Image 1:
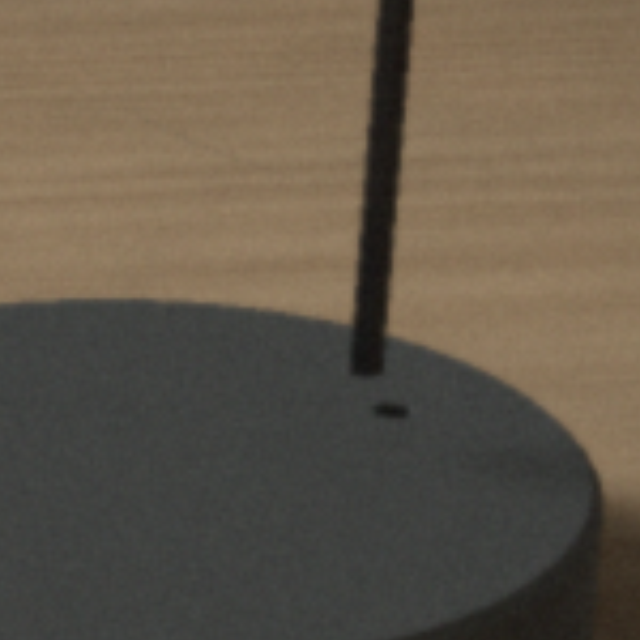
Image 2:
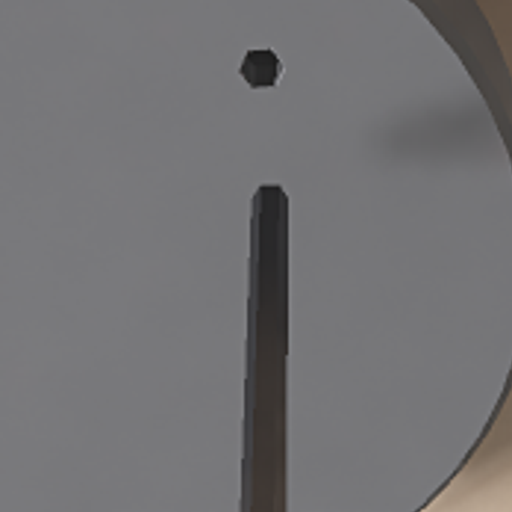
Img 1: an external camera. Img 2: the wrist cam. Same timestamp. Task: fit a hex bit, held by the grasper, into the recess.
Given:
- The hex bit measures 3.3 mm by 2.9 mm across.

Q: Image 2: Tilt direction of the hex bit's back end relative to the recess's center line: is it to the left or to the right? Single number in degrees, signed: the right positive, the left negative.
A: 1
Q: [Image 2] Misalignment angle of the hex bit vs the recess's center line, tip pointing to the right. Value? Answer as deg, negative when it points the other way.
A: -1
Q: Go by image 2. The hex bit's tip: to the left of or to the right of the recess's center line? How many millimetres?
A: right, 1.4 mm
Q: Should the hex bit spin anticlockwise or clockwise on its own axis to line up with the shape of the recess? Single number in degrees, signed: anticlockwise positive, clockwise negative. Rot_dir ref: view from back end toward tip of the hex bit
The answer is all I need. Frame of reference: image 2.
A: 6
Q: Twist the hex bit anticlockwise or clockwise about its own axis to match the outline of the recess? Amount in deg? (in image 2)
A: anticlockwise, 6°
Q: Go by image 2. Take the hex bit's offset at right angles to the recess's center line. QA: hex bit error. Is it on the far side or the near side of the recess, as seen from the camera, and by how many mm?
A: Far side, 8.8 mm
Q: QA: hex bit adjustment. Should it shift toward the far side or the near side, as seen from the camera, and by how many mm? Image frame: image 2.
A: Near side, 8.8 mm
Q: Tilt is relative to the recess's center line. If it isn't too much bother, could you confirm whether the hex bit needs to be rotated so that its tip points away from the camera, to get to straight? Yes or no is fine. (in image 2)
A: No
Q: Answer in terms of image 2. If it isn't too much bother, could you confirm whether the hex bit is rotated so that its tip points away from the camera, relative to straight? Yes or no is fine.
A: Yes
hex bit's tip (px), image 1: (365, 372)
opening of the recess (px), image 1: (393, 410)
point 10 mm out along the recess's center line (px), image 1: (400, 308)
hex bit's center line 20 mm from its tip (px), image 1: (383, 155)
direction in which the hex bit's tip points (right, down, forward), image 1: [-0.03, 0.91, 0.41]
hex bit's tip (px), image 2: (270, 198)
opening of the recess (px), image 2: (262, 69)
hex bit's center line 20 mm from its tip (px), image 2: (267, 317)
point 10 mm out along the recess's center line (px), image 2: (258, 123)
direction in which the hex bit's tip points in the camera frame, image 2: [-0.01, -0.65, 0.76]
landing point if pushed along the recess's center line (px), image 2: (272, 159)
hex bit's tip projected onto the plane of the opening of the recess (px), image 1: (361, 444)
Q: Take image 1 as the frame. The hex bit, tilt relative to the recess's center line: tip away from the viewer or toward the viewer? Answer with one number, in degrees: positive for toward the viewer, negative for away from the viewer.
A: 1
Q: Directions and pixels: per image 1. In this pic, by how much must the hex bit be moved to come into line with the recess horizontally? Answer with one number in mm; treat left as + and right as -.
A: -2.7 mm
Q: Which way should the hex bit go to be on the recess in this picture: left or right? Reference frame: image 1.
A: right
